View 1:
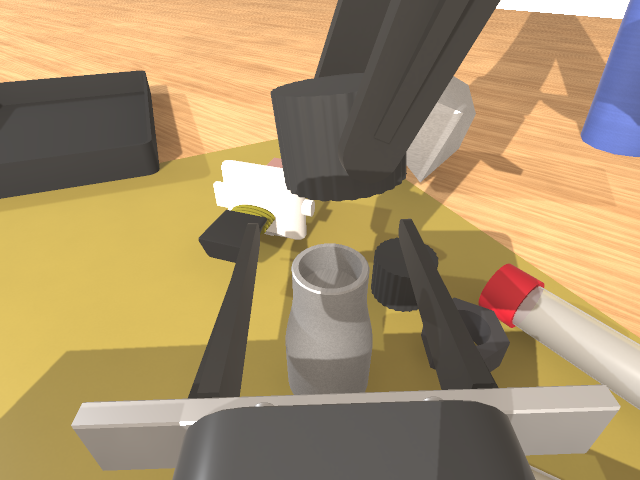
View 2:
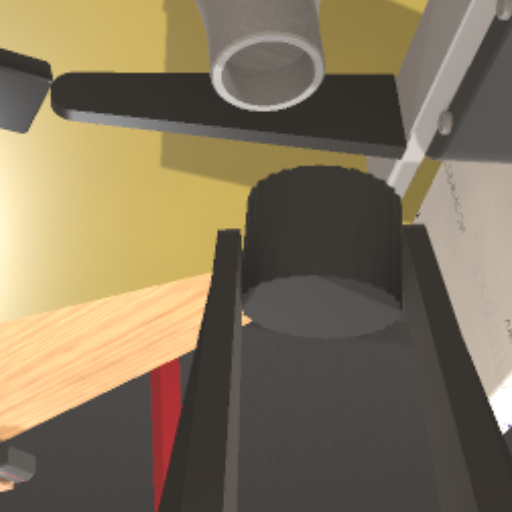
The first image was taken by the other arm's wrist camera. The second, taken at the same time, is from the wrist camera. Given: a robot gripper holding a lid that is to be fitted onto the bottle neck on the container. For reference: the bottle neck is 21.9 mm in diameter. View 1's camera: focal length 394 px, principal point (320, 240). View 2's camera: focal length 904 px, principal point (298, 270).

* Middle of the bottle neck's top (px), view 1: (330, 266)
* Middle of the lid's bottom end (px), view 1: (345, 176)
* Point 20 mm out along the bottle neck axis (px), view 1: (331, 205)
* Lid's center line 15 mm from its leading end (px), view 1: (339, 106)
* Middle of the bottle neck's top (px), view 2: (268, 74)
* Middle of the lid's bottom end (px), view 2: (324, 205)
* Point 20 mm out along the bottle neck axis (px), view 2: (278, 159)
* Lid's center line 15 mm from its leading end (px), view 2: (321, 284)
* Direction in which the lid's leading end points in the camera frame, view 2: [0.05, -0.90, 0.42]
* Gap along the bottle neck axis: 31.6 mm
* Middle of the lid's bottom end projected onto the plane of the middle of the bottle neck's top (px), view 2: (303, 67)
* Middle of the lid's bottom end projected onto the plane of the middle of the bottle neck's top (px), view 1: (340, 281)
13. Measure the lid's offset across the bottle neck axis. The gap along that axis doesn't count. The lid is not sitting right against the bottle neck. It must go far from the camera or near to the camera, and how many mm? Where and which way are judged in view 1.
Far from the camera, by 6.2 mm.
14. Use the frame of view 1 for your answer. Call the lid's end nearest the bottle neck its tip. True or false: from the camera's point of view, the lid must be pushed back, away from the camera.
True
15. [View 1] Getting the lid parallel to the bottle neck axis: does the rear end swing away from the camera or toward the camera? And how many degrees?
Toward, 7.7°
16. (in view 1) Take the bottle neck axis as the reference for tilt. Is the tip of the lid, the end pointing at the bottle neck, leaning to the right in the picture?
Yes
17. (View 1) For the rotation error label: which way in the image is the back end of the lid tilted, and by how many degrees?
Left, 6.7°
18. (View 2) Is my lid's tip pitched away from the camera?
No.
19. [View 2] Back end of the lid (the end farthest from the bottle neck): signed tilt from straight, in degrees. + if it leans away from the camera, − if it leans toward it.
3.8°
